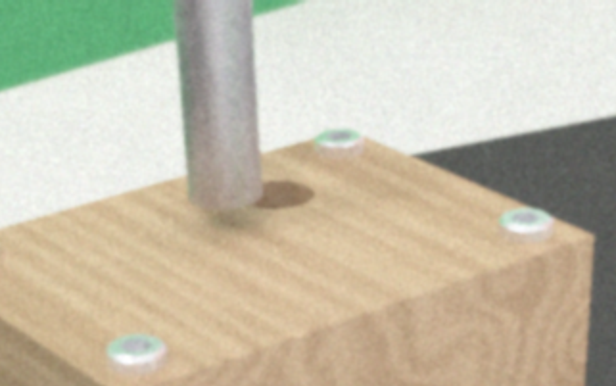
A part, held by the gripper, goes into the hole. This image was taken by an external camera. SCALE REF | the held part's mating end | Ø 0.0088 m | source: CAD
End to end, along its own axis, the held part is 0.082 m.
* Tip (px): [225, 195]
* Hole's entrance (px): [276, 194]
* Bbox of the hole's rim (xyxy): [238, 180, 314, 209]
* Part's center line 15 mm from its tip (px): [216, 69]
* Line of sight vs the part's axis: 68°

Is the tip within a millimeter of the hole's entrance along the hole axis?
No
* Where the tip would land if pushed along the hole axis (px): [226, 226]
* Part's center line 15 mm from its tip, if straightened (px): [221, 68]

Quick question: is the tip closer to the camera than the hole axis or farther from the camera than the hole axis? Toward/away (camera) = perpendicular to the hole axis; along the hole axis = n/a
Closer

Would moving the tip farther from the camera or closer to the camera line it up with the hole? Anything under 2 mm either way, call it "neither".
Farther

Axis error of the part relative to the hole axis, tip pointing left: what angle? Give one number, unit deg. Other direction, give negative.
-2

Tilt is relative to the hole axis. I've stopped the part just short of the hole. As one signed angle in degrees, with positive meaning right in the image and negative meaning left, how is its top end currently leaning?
-2°
